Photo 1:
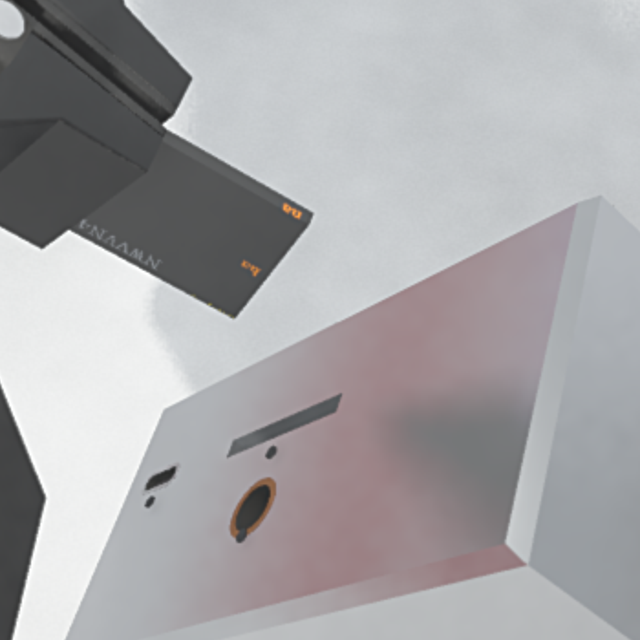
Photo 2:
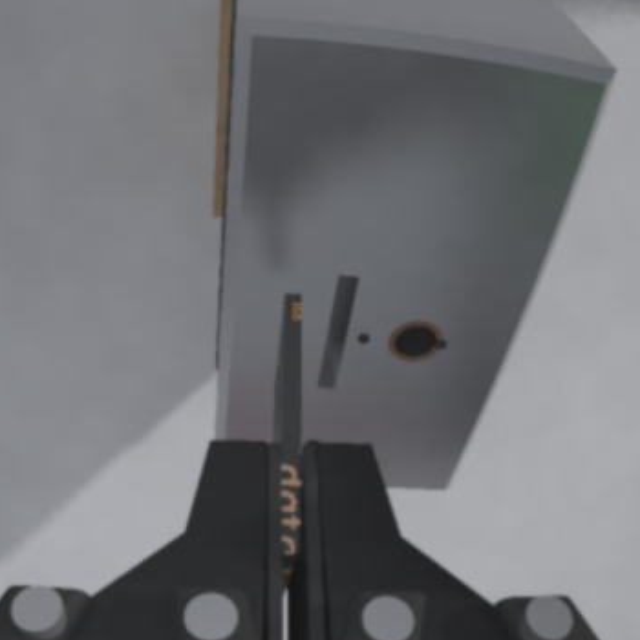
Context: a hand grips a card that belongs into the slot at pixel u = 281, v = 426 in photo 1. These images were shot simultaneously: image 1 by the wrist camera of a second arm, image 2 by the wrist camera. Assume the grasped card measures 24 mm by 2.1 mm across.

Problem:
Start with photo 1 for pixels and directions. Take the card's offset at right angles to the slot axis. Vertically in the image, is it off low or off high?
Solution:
High

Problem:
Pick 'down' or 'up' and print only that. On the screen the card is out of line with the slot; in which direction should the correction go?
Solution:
down

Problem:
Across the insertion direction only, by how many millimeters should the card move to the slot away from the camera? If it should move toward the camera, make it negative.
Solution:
+5 mm

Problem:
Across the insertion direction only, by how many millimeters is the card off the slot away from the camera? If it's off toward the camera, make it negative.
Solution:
-5 mm

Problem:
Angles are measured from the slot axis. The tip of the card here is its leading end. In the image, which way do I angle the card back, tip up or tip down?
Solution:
Tip down

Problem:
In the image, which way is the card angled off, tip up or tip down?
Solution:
Tip up

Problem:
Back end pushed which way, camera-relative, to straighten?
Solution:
Toward the camera.

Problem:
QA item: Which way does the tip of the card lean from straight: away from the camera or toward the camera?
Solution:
The tip leans 12° toward the camera.

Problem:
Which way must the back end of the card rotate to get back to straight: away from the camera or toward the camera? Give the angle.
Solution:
Toward the camera, 12°
